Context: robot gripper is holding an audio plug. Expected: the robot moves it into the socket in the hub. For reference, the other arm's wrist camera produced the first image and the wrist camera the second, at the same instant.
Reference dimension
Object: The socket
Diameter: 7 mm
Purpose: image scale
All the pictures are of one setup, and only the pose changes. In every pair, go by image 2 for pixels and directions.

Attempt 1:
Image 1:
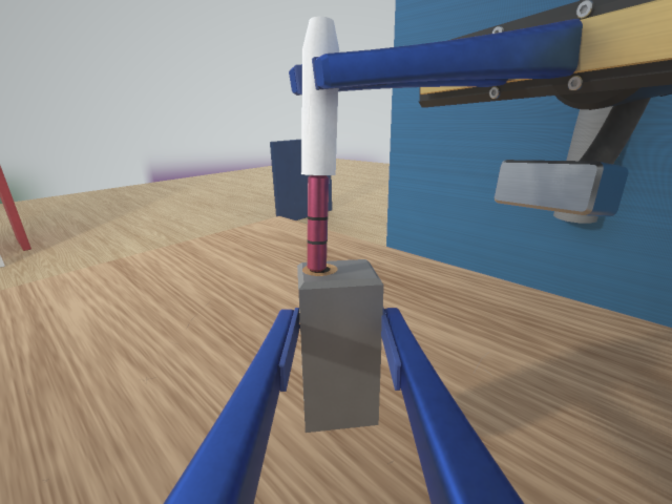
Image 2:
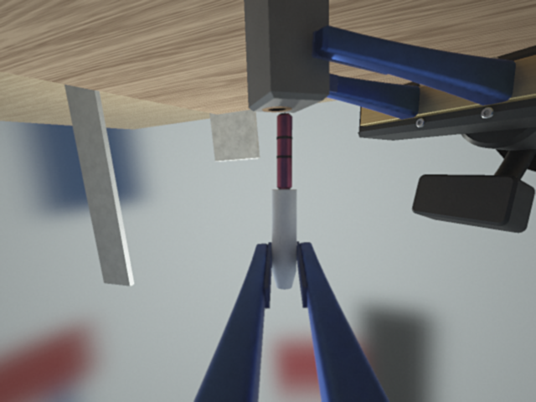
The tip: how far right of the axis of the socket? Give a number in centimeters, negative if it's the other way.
+0.3

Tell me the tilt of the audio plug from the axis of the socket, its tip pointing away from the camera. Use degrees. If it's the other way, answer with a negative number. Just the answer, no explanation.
+4
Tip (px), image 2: (284, 114)

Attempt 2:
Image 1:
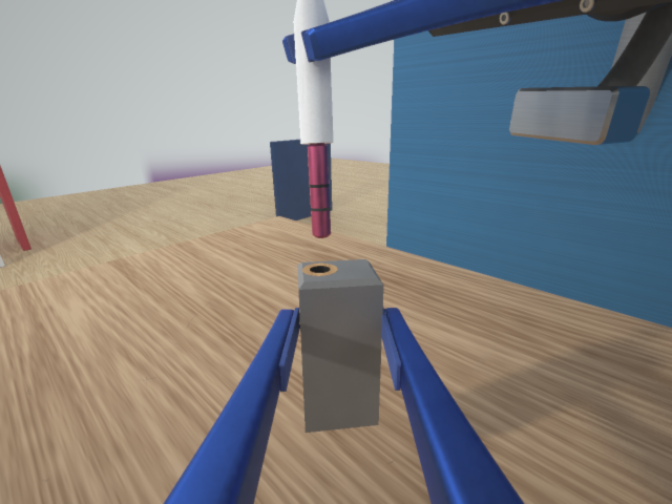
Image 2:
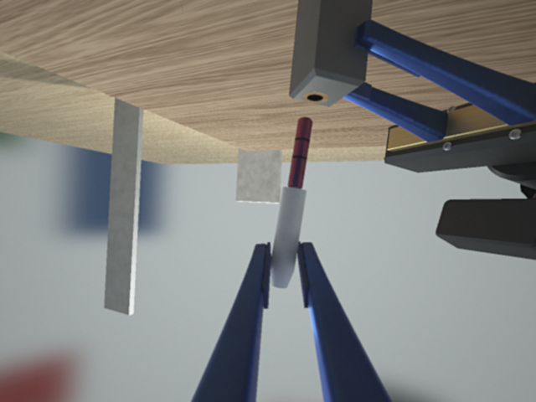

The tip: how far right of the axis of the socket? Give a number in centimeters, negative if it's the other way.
-0.3
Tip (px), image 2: (305, 118)

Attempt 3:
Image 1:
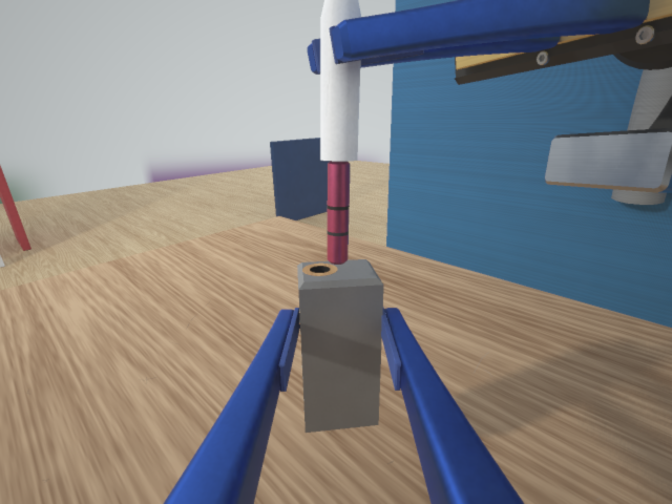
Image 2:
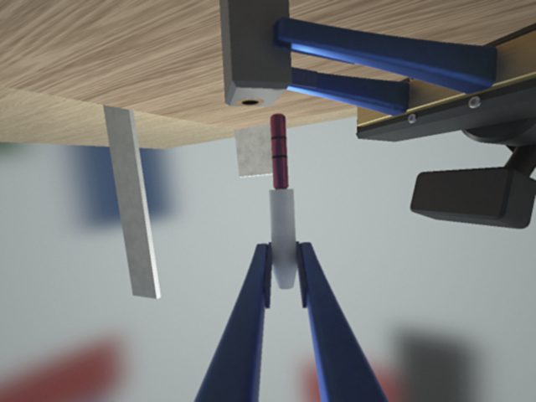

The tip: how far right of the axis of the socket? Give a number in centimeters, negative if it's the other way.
+1.1

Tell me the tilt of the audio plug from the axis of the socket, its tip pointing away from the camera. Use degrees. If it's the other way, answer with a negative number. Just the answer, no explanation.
+1
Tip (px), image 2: (277, 114)
